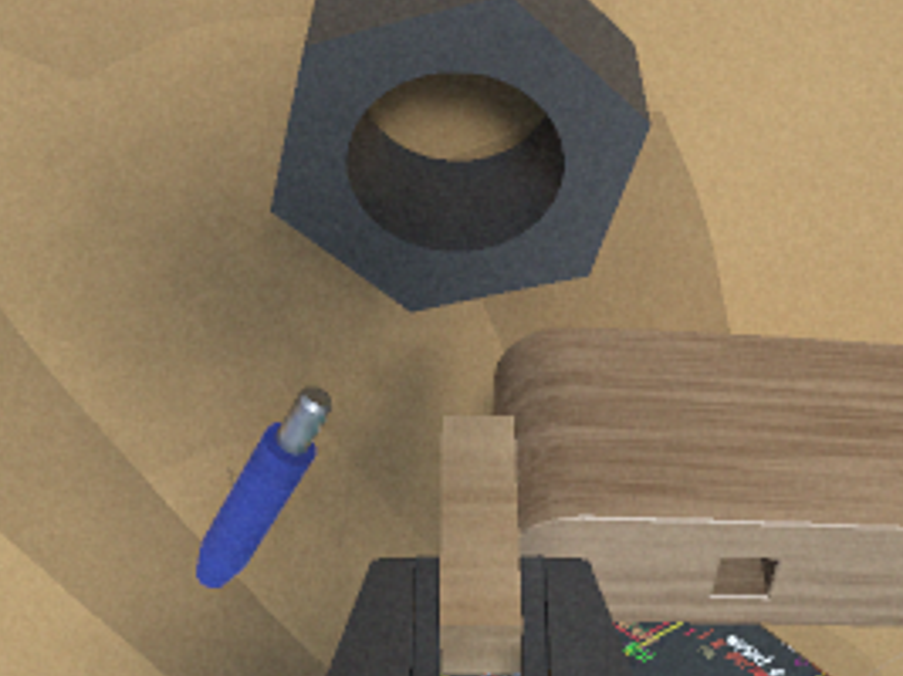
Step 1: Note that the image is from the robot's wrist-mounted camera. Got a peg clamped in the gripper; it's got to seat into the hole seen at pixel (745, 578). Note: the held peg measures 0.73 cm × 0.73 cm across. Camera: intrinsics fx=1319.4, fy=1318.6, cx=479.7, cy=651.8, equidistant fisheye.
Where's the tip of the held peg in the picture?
x=478, y=441
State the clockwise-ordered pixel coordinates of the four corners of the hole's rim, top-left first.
x=721, y=558, x=779, y=560, x=767, y=597, x=711, y=596
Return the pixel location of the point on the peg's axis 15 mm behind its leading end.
x=479, y=549
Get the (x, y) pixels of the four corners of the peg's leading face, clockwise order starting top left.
x=442, y=416, x=513, y=415, x=512, y=465, x=443, y=466
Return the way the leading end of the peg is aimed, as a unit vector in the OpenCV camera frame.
[-0.01, -0.80, 0.60]
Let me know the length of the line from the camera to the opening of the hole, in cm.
17.6 cm
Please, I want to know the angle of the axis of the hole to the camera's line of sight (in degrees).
51.3
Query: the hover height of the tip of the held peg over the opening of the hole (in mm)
12
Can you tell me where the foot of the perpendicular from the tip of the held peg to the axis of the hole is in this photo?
x=756, y=650
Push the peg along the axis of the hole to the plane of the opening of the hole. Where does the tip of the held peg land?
x=478, y=366
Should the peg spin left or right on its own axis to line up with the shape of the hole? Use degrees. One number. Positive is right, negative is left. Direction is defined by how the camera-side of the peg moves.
+1.6
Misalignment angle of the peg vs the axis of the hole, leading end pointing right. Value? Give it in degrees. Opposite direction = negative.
-0.6
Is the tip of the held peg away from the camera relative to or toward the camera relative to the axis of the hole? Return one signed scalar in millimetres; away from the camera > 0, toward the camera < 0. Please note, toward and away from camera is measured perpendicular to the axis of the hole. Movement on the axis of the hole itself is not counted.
-41
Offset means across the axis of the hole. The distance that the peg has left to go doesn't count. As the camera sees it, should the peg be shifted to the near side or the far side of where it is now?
the far side
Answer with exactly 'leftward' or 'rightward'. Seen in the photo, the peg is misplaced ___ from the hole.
leftward
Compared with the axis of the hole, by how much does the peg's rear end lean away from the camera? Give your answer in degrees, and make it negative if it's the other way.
-0.6
